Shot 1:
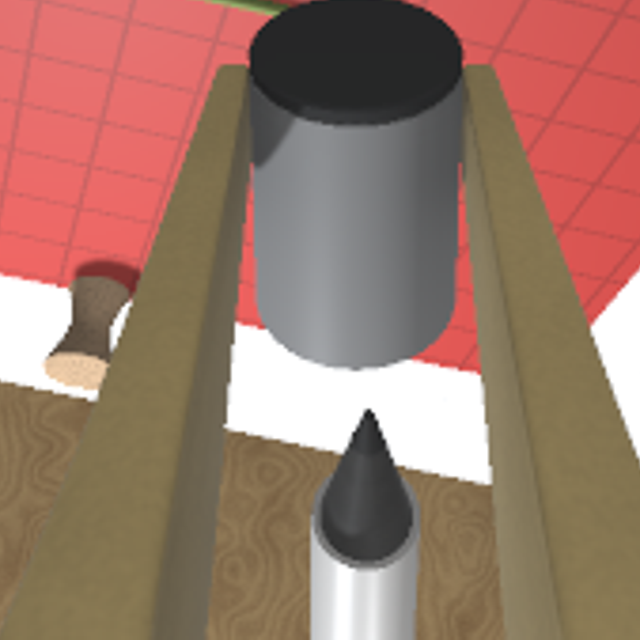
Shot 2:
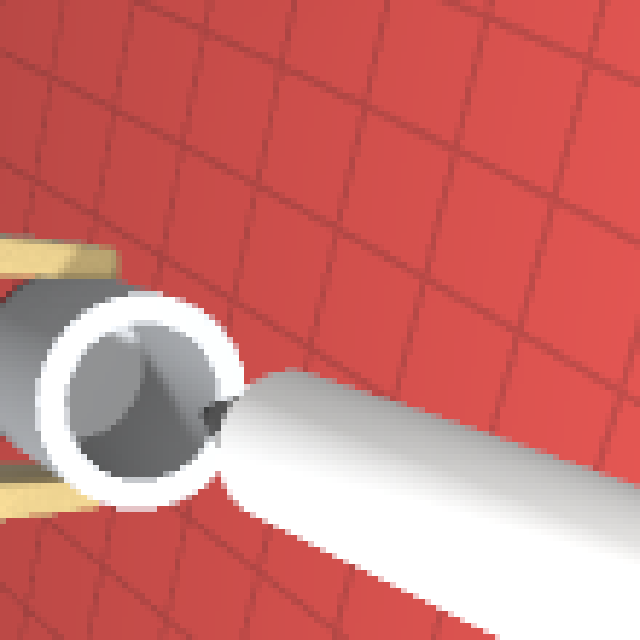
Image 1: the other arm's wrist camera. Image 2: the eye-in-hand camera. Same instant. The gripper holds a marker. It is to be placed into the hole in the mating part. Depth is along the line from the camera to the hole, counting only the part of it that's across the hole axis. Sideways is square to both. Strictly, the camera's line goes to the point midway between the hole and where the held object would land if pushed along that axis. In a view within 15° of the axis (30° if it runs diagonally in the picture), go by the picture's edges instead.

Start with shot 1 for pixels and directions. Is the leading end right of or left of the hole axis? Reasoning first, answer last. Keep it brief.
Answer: Leading end at [368, 414], hole at [355, 290]
Gap along the axis ≈ 18.7 mm
Pushed straight in, it lands at [369, 285]
Its miss has a component of 13.3 px right
Scale that way ≈ 8.68 px/mm
Offset = 13.3 / 8.68 = 1.5 mm
Answer: Right
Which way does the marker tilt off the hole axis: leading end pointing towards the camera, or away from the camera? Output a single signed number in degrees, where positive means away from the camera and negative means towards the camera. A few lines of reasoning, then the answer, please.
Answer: Leading end at [368, 414]
30 mm back along its center line: [364, 578]
If it were straight, that would be at [368, 602]
The difference has a component of 23.2 px away from the camera
At about 7.63 px/mm, that's 23.2 / 7.63 = 3.0 mm
Its rear end leans asin(3.0 / 30) = 6° that way, so its leading end points towards the camera
Answer: -6
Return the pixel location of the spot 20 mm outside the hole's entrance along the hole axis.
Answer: [355, 428]
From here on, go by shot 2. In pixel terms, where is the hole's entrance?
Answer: [143, 402]
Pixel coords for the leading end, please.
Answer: [207, 413]
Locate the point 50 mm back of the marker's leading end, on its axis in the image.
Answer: [476, 525]
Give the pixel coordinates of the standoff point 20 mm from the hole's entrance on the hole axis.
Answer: [202, 431]
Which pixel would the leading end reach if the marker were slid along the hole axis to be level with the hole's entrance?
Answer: [151, 388]
